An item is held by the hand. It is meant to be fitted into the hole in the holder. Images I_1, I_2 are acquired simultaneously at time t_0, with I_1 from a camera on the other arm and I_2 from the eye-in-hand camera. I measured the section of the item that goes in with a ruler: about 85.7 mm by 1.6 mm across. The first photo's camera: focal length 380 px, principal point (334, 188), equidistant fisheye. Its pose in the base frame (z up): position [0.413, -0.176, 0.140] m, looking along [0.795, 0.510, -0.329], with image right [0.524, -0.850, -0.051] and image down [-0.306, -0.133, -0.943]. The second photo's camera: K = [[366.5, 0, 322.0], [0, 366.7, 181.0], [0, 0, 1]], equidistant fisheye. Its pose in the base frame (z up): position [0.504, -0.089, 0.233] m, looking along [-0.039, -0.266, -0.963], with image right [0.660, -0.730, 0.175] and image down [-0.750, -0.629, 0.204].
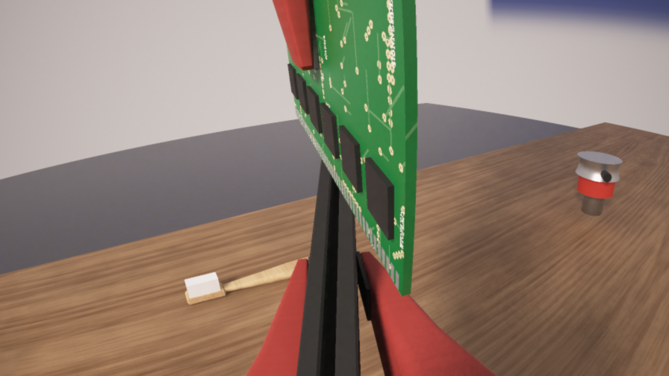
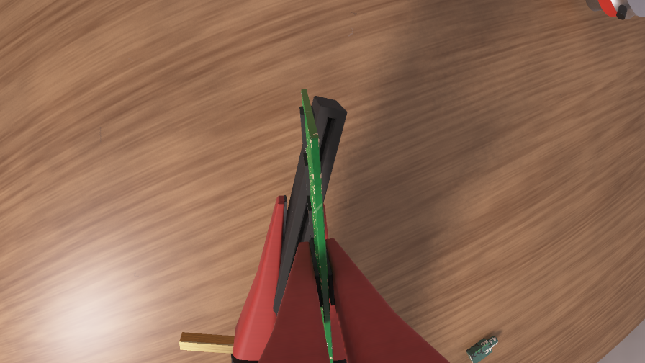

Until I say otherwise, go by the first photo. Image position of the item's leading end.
(333, 172)
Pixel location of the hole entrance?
(333, 223)
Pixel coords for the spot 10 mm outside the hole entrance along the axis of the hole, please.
(329, 186)
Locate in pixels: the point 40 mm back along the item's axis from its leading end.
(315, 8)
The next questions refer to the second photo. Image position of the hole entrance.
(303, 229)
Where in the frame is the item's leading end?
(313, 212)
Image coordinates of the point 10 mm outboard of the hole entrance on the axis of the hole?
(305, 243)
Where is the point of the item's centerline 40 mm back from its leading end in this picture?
(323, 289)
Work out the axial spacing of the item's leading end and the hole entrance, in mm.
7.6 mm
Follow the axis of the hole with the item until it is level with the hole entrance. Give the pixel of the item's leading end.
(311, 202)
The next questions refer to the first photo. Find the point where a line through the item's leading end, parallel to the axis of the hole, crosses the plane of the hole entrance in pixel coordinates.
(335, 198)
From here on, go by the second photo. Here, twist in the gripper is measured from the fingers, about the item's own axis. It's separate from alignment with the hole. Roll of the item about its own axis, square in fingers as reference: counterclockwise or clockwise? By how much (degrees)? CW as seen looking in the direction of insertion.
Clockwise, 1.0 degrees
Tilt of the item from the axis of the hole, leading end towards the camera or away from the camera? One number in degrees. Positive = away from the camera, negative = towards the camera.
-3.1
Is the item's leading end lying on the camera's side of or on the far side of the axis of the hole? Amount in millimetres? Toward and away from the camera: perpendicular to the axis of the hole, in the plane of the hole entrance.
Camera's side, 10.4 mm
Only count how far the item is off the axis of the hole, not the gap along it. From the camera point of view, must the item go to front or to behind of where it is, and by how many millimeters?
To behind, 10.4 mm
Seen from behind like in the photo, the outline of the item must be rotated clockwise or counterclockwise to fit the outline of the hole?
clockwise
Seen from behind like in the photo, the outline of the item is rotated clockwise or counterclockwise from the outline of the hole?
counterclockwise
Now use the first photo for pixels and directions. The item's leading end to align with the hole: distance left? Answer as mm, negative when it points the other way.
1.1
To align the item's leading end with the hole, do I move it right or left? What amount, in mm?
Left, 1.1 mm
